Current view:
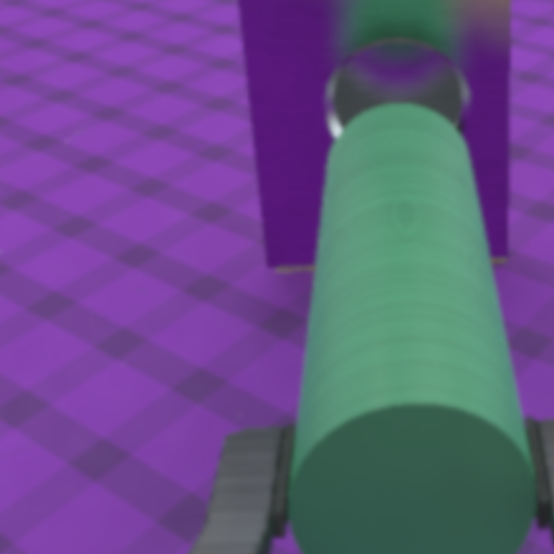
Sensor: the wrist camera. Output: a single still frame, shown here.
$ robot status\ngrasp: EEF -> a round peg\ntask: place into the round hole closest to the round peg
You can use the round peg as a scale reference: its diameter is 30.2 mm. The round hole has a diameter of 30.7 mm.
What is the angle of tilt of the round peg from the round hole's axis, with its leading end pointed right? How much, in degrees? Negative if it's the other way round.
-1.0

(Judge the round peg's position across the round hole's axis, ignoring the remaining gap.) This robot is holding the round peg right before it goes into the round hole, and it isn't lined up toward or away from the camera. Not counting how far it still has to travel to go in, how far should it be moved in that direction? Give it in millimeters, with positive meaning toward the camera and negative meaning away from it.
+3.2 mm

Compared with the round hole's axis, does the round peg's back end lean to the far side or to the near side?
Near side

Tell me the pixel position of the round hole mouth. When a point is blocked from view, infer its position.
(397, 105)

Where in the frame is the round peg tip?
(399, 169)

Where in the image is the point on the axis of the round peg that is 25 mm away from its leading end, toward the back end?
(401, 222)

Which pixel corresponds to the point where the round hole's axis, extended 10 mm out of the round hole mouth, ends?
(397, 124)

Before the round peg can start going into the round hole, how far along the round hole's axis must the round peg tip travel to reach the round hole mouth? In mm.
25.6 mm

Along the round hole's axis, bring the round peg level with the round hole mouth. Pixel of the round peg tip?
(399, 117)
